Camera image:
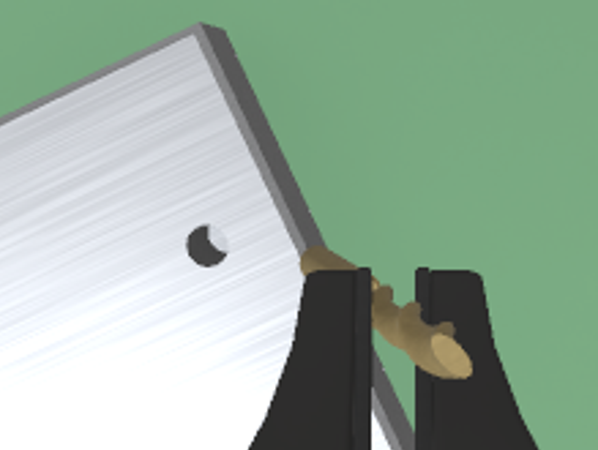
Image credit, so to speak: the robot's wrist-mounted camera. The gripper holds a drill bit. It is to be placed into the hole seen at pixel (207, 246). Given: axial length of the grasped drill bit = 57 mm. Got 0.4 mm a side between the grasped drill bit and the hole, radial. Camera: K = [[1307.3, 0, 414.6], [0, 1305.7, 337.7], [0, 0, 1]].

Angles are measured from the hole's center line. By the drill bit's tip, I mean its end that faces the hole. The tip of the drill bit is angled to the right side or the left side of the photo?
It is angled to the left side.
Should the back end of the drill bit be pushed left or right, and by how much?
Left, 15°
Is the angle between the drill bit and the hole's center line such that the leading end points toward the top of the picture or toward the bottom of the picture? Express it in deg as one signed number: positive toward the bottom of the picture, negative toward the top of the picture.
0
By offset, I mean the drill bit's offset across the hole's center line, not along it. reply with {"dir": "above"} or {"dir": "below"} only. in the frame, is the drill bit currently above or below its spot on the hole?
{"dir": "below"}
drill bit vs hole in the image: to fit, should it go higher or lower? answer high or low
high
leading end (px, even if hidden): [316, 263]
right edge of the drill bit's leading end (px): [331, 262]
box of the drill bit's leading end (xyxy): [302, 248, 331, 277]
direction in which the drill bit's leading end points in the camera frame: [-0.24, -0.17, 0.96]
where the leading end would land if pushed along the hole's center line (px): [319, 260]
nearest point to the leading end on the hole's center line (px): [202, 248]
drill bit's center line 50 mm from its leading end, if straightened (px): [252, 346]
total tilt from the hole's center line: 15°
